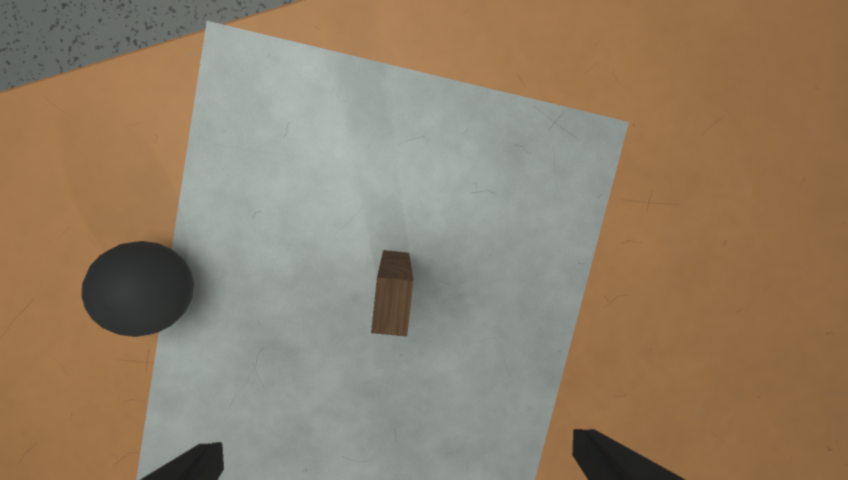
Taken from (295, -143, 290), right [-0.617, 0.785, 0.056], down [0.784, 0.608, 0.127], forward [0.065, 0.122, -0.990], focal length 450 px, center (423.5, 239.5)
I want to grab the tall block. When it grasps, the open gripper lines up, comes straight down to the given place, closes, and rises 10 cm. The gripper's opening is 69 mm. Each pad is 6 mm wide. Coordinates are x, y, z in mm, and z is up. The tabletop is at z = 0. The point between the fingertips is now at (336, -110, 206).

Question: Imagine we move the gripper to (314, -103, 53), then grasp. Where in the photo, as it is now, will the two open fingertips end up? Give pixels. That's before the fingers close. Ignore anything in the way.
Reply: (370, 259) and (498, 257)

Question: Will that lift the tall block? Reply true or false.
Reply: false
